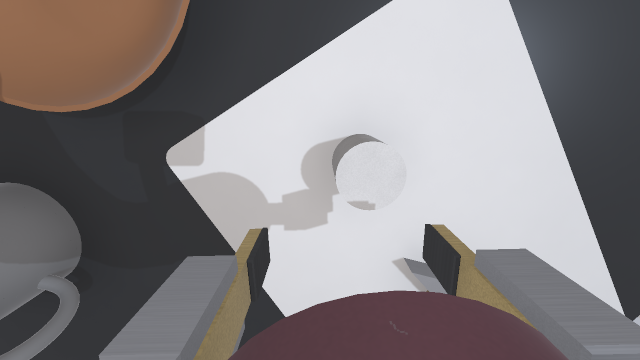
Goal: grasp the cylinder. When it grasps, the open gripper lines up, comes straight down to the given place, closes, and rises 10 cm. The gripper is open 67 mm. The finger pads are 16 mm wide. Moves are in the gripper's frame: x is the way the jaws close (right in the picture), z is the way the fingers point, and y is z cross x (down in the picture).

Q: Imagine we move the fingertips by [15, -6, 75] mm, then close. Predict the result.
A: It's held firmly, and lifts cleanly.
